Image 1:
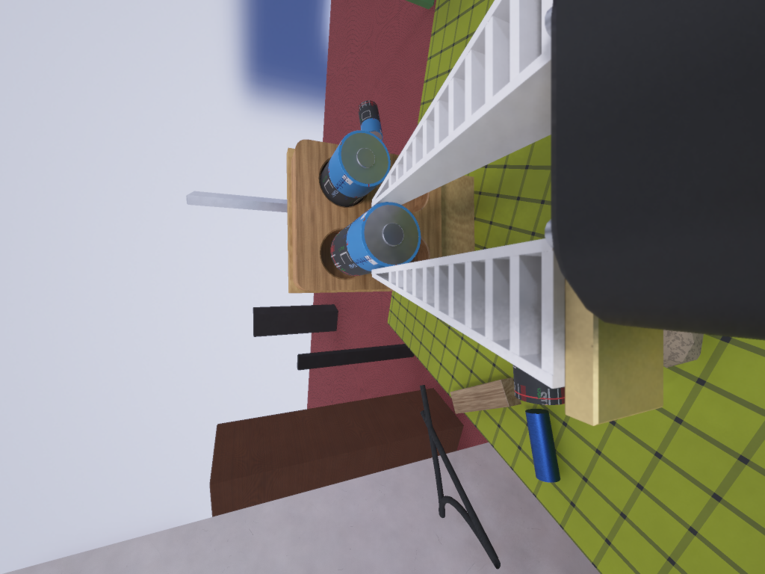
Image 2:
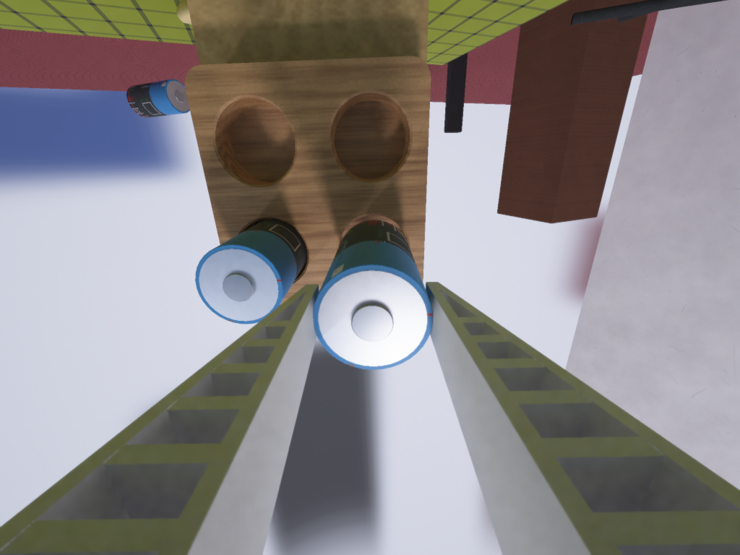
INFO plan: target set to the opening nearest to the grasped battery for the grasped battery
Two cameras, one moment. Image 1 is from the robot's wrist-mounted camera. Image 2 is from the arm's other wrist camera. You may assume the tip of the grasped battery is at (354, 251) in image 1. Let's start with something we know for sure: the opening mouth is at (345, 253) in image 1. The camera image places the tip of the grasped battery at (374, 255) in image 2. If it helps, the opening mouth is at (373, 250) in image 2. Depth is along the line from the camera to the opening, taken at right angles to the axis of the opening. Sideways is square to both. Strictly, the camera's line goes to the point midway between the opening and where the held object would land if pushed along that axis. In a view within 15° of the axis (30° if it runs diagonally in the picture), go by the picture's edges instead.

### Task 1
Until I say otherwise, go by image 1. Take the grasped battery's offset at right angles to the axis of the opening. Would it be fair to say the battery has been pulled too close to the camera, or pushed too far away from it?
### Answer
pushed
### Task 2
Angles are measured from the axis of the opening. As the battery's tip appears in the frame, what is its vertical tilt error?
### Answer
Tip tilted down
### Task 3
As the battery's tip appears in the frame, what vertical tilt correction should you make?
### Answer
Tip tilted up
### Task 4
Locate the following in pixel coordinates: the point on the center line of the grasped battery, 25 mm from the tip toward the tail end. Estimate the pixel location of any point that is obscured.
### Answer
(367, 246)
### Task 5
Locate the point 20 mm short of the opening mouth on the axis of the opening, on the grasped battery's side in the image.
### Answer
(354, 250)
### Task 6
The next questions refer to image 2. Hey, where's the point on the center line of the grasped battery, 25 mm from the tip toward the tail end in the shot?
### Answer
(373, 274)
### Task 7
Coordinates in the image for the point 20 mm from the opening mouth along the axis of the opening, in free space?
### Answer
(374, 263)
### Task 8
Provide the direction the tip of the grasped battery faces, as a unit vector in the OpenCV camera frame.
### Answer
[0.03, -0.37, 0.93]
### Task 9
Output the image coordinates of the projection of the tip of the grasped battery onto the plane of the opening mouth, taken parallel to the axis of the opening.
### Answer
(373, 247)
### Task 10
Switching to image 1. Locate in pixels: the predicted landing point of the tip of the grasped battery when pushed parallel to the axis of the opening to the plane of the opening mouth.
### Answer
(348, 253)
